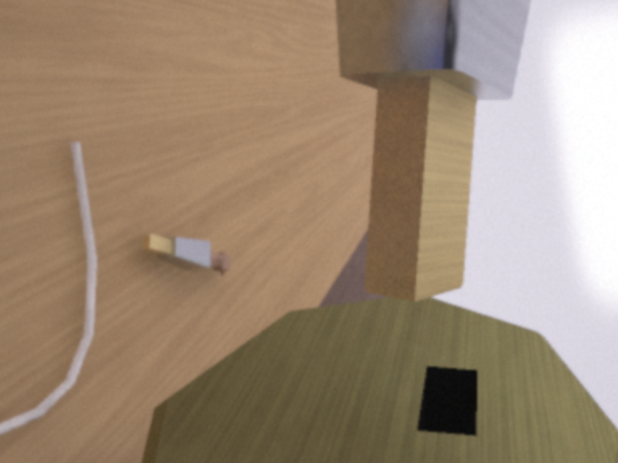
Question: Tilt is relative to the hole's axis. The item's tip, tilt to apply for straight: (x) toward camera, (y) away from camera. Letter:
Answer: y

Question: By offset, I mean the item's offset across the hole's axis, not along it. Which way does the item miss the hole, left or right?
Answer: left
